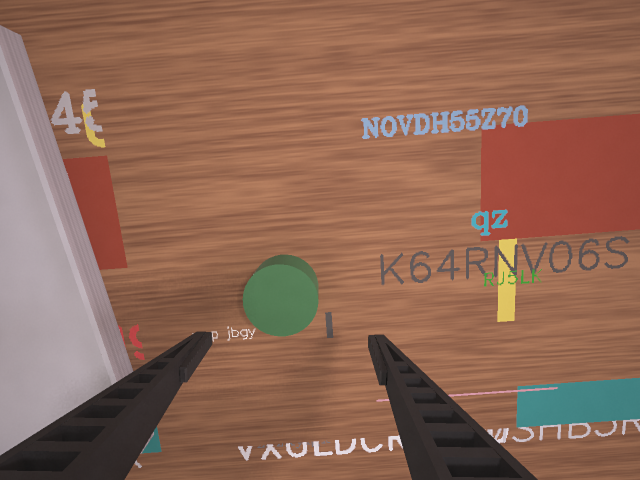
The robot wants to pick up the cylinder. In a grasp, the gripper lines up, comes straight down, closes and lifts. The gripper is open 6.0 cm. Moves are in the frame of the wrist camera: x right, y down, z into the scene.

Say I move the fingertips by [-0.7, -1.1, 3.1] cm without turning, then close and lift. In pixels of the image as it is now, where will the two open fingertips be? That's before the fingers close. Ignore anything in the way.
[218, 295] and [342, 297]

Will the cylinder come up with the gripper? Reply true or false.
true
